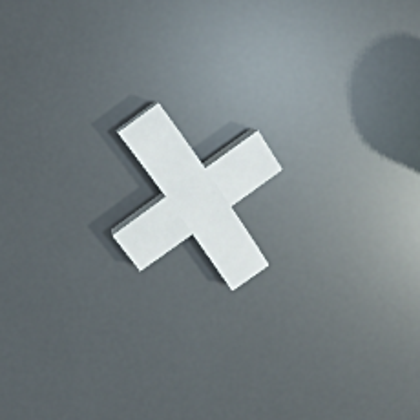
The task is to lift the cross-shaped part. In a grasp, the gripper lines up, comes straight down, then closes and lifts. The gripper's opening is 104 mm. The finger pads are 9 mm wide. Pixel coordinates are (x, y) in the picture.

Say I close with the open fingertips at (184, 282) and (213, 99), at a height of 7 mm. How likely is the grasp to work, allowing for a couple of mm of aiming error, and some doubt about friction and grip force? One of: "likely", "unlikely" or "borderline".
likely
